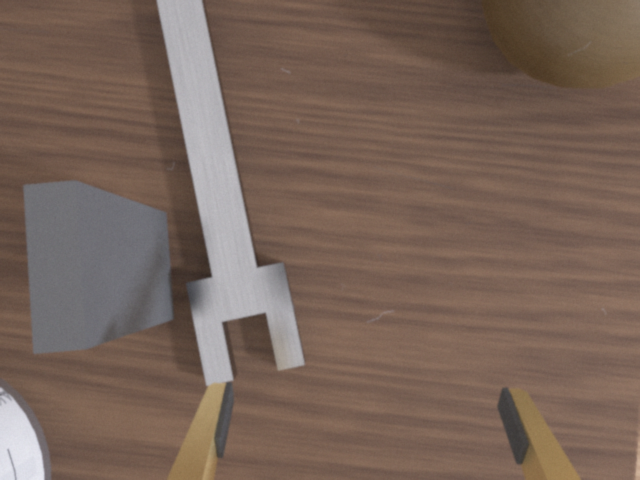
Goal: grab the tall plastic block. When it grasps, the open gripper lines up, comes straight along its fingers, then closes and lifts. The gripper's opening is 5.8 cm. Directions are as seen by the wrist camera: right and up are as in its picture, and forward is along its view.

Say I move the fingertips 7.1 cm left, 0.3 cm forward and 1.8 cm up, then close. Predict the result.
The fingers miss it, and close on air.
